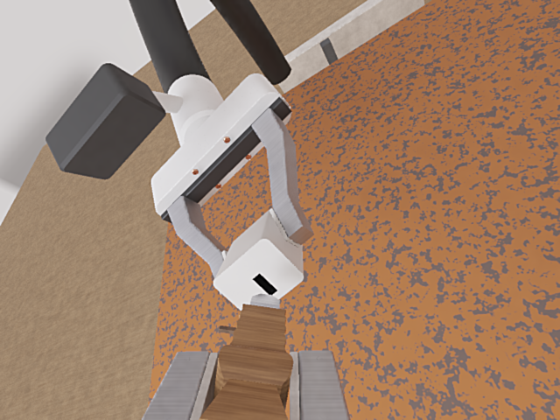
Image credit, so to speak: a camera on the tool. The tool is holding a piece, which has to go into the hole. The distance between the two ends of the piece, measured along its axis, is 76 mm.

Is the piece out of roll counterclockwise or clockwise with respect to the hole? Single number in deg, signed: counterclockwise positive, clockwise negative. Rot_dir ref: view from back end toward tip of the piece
38.7
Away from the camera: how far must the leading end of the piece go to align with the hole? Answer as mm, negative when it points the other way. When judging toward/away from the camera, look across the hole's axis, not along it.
1.6
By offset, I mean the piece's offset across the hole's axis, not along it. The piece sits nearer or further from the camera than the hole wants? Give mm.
Nearer, 1.6 mm.
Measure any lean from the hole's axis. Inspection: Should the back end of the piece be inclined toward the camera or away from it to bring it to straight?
The back end should be inclined 9.5° away from the camera.
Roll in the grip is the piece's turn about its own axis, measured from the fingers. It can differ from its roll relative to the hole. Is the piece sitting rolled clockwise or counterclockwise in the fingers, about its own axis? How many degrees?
10.1° clockwise
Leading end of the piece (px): [266, 296]
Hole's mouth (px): [265, 284]
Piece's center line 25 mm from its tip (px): [261, 325]
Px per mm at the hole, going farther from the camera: 1.8
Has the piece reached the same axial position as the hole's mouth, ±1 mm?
No
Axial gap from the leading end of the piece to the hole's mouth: 11.7 mm
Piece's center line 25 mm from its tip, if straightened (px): [259, 335]
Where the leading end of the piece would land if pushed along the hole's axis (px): [268, 282]
